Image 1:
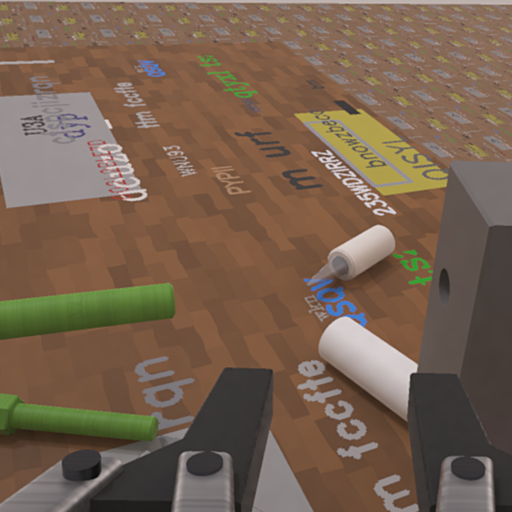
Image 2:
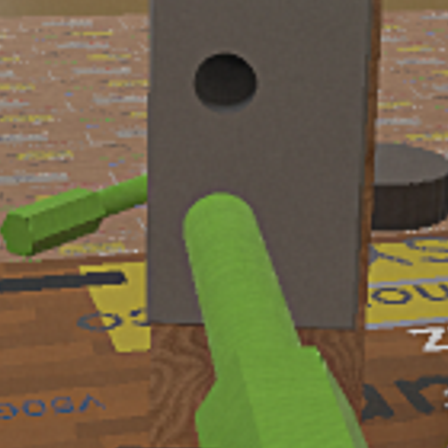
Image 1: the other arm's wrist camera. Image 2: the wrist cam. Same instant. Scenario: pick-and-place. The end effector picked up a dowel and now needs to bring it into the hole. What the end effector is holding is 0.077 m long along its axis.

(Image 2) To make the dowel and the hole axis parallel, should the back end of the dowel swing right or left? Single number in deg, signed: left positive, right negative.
+10
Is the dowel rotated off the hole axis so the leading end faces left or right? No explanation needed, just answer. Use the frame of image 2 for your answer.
left
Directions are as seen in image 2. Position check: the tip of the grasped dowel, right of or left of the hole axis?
right
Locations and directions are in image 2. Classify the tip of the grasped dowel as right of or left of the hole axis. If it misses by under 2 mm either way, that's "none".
right
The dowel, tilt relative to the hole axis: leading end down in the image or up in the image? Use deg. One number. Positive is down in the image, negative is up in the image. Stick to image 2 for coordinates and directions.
-1
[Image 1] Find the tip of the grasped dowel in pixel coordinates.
[173, 300]
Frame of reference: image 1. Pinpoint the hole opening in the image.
[444, 286]
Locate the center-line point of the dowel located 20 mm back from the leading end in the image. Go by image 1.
[81, 311]
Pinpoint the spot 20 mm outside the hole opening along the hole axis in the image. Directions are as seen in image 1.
[369, 288]
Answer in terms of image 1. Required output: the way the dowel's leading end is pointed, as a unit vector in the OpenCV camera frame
[0.92, -0.08, 0.37]
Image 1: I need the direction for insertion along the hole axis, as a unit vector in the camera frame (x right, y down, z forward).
[0.97, 0.00, 0.24]
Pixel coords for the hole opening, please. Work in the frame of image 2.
[225, 83]
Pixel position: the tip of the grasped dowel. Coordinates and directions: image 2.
[219, 225]
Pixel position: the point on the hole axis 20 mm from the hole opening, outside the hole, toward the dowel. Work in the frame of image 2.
[216, 116]
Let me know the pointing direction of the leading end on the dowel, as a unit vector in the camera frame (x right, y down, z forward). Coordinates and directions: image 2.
[-0.24, -0.28, 0.93]
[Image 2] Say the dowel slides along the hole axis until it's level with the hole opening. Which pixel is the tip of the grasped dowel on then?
[249, 84]
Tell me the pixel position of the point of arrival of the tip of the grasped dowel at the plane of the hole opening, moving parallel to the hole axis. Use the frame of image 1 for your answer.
[447, 294]
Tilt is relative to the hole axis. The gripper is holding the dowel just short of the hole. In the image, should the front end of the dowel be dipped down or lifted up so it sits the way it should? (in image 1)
down
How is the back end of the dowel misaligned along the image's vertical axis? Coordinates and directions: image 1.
Tilted down
